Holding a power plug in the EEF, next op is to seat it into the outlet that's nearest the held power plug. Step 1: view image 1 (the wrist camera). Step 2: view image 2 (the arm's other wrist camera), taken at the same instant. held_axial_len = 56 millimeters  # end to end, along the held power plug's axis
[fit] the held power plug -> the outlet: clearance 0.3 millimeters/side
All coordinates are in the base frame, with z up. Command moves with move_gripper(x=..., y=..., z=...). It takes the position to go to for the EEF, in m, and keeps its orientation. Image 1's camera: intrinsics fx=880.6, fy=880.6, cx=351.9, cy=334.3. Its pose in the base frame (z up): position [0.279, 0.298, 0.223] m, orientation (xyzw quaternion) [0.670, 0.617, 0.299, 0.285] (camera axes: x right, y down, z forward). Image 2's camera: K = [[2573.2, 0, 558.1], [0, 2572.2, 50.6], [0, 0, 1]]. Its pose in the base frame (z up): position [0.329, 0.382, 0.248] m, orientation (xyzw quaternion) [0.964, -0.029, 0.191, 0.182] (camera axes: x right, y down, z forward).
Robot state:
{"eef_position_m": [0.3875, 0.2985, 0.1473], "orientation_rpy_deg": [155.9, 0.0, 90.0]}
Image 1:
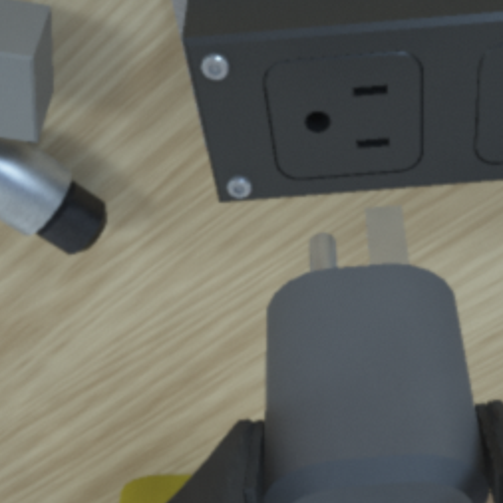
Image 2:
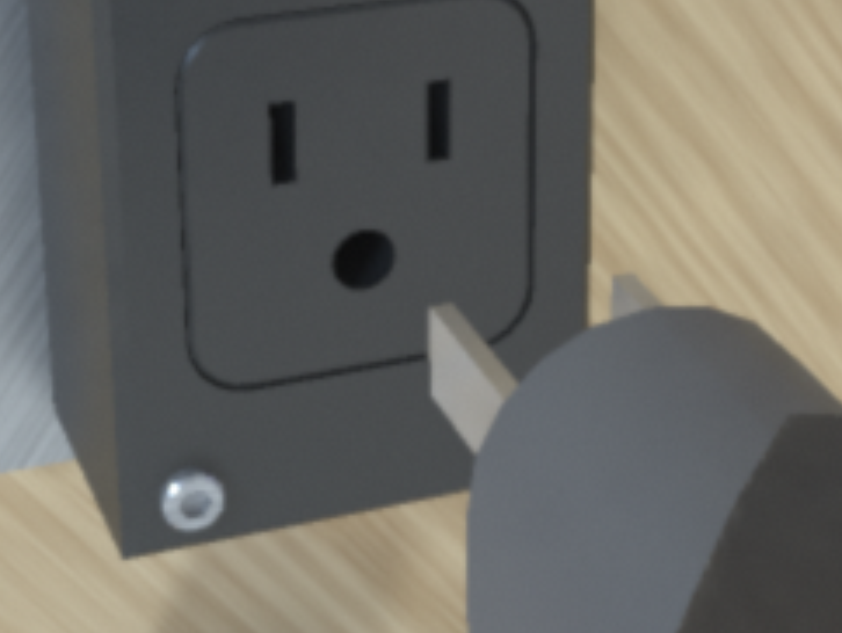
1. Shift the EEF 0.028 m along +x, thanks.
move_gripper(x=0.4155, y=0.2985, z=0.1473)

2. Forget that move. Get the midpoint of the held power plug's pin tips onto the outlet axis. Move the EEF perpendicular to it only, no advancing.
move_gripper(x=0.3875, y=0.2985, z=0.1473)
